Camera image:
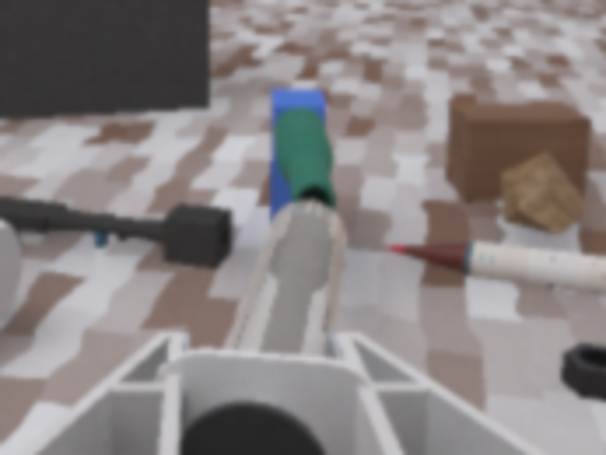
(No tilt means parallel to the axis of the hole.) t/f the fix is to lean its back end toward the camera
false

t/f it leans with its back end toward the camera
true

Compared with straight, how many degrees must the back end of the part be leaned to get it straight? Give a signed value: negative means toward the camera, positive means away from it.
+3.6°

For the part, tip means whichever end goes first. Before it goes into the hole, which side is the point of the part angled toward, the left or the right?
It's angled toward the right.

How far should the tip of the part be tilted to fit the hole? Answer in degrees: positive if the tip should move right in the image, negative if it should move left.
-7.1°

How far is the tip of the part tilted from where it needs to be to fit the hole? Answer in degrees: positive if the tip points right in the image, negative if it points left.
+7.1°
